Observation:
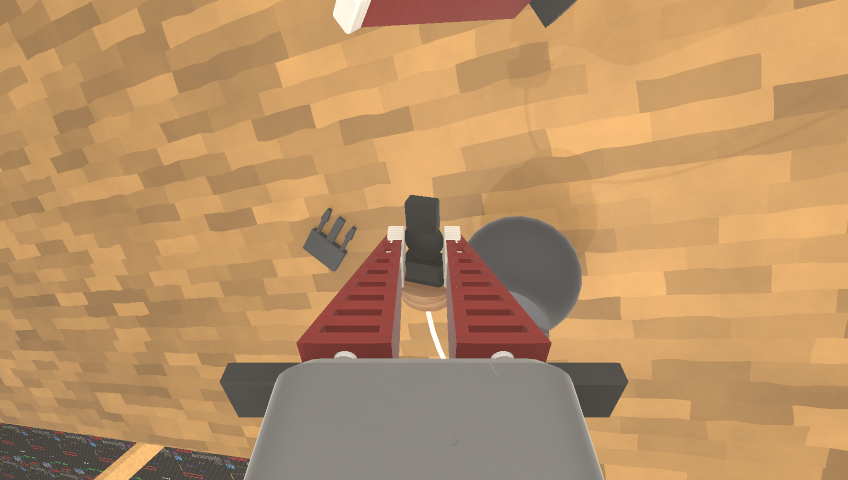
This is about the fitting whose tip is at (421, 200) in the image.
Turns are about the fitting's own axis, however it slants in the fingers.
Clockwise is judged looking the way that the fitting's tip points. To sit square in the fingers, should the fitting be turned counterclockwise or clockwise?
Clockwise
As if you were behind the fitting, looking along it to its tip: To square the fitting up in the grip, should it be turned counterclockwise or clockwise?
Clockwise
